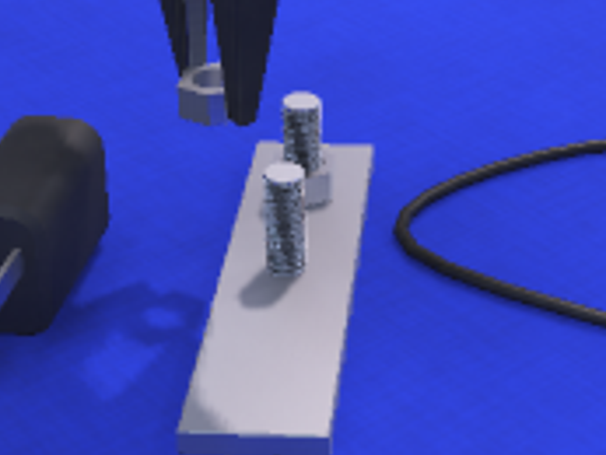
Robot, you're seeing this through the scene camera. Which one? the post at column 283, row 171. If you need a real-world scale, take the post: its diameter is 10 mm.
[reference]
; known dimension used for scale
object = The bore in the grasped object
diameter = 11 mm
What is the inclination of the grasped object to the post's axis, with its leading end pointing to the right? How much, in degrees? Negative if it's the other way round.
1

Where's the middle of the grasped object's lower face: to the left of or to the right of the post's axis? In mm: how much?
Left, 15.4 mm

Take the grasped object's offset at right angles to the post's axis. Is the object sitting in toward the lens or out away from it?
out

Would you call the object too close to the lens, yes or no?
No

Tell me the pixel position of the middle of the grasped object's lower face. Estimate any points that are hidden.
[216, 110]

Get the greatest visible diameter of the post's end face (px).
41 px

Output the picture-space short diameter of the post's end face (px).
20 px

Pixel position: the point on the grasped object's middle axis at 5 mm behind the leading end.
[215, 91]

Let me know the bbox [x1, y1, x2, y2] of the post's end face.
[263, 161, 304, 182]

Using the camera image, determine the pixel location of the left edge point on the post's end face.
[263, 172]

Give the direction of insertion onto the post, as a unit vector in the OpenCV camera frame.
[-0.02, 0.90, 0.44]

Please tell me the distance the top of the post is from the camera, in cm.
39.9 cm

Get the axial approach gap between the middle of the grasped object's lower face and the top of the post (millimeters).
10.5 mm

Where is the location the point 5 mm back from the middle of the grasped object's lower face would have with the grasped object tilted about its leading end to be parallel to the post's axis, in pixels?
[215, 91]

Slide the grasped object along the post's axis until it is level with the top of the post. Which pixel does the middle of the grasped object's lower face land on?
[218, 148]
